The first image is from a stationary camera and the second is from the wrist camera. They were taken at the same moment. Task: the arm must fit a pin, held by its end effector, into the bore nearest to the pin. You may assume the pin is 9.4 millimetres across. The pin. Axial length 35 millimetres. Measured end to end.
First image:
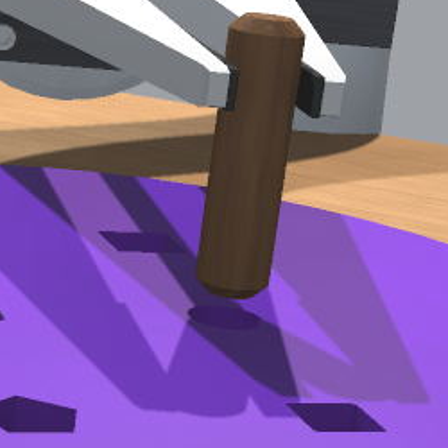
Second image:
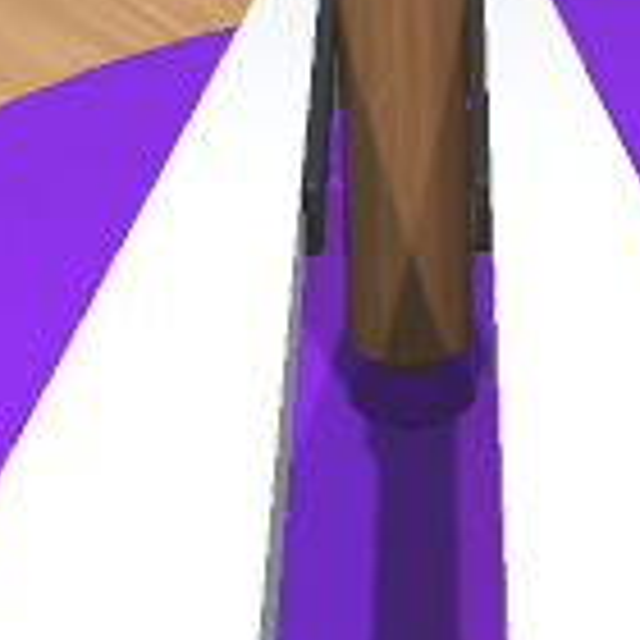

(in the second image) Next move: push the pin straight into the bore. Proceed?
Yes. It's lined up and straight, so push it straight in.
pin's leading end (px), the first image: (230, 291)
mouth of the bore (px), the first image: (225, 317)
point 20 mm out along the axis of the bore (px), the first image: (246, 165)
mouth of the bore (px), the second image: (413, 387)
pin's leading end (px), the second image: (410, 346)
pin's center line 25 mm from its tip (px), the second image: (402, 41)
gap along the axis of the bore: 3.4 mm
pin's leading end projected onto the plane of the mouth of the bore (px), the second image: (411, 387)
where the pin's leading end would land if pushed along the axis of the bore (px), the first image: (226, 317)
